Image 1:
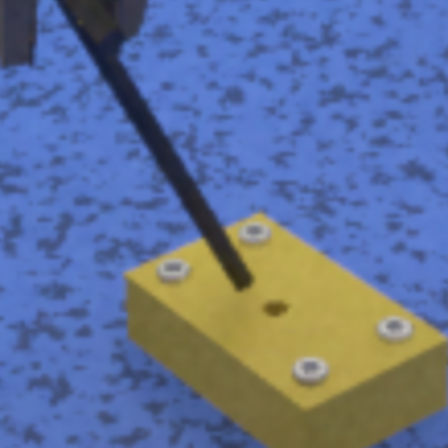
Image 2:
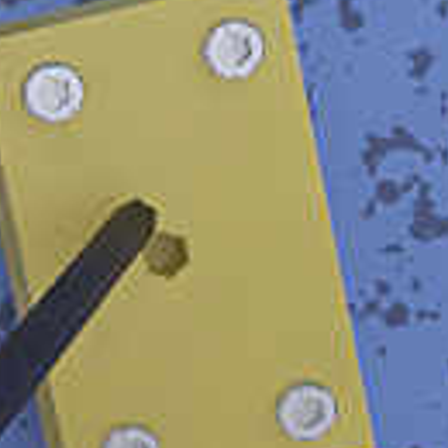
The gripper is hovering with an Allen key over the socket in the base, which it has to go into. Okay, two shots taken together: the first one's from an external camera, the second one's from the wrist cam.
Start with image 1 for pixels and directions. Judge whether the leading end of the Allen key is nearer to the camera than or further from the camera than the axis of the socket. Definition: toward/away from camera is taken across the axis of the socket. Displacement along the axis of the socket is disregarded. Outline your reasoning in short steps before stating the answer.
Image 1: leading end at (243, 282), socket at (275, 307)
Image 2: leading end at (137, 218), socket at (166, 255)
Let g be the gap along the axis, d the offset away from image 1's camera, and s the offset to the right in image 1
s ≈ -4.6 mm
In image 1 it looks 3.8 mm out along the axis: 0.81 g + 0.58 d = 3.8
In image 2 it looks -1.1 mm across the axis (down is positive): -0.98 d - 0.2 s = -1.1
Solving: g = 3.2 mm, d = 2.1 mm
=> Further
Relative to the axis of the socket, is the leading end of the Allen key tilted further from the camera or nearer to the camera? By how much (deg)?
18° further
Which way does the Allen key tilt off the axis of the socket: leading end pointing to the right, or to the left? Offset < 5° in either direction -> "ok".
Right
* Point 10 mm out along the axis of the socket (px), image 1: (274, 252)
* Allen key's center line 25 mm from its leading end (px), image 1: (182, 183)
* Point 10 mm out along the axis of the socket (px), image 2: (195, 276)
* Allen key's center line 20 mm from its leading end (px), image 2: (80, 289)
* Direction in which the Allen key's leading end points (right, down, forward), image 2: [0.40, -0.27, 0.88]
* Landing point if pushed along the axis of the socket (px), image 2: (128, 212)
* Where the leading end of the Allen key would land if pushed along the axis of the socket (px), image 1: (244, 300)
